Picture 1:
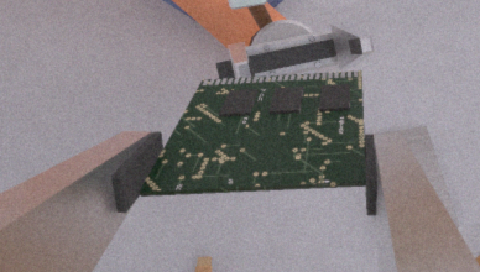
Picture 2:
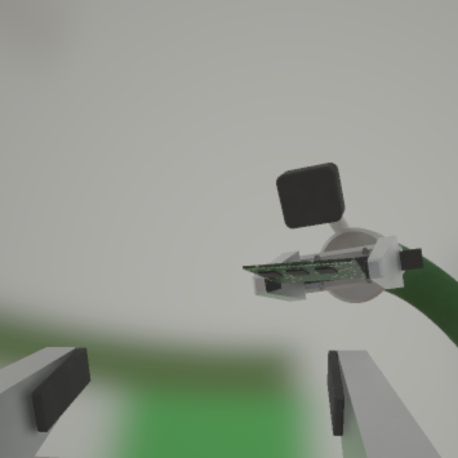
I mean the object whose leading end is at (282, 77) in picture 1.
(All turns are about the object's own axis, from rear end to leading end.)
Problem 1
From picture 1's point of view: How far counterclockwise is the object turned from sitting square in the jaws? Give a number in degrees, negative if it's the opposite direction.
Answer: 4.4
